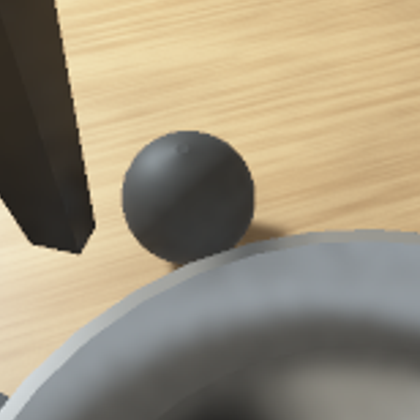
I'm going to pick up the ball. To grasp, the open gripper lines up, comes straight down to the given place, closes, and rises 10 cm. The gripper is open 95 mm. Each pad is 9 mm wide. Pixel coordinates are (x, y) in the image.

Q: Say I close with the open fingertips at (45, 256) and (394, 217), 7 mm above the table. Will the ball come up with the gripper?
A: Yes
